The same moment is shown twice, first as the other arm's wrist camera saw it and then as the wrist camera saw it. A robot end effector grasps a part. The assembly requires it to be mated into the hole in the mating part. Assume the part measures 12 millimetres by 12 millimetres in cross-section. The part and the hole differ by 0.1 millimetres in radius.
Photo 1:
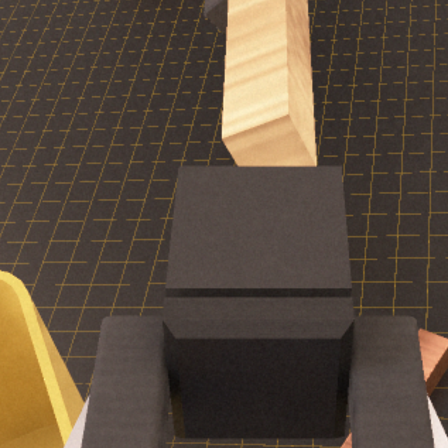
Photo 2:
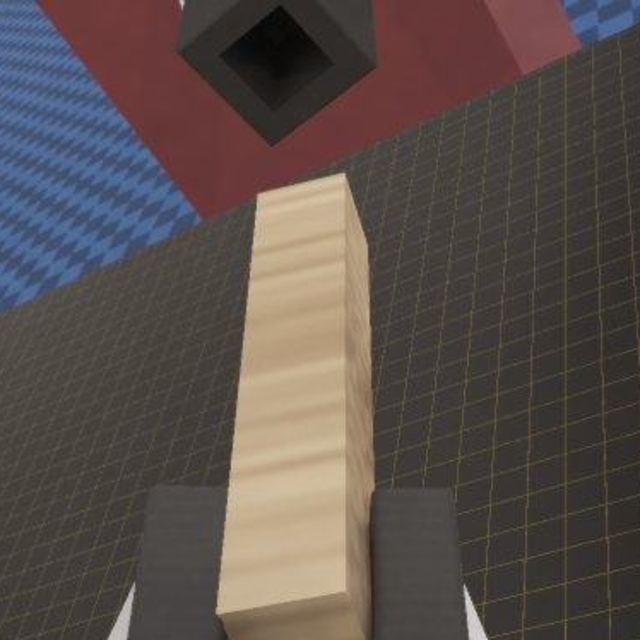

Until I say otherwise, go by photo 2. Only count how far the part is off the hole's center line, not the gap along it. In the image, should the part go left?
Yes

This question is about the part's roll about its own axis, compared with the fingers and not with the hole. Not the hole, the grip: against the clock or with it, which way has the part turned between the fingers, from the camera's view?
against

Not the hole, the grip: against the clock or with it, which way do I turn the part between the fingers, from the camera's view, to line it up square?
with

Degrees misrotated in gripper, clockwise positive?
-17°

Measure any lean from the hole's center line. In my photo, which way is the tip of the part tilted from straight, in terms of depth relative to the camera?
Away from the camera

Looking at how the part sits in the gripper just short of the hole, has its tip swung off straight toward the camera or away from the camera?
Its tip has swung 2° away from the camera.

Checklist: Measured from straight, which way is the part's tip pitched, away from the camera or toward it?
The tip is pitched 2° away from the camera.

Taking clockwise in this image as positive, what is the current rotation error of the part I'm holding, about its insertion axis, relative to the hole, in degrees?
+24°

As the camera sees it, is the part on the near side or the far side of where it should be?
the far side

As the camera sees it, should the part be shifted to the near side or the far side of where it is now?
the near side

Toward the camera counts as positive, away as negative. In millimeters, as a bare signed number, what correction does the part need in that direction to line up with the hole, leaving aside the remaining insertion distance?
8.1
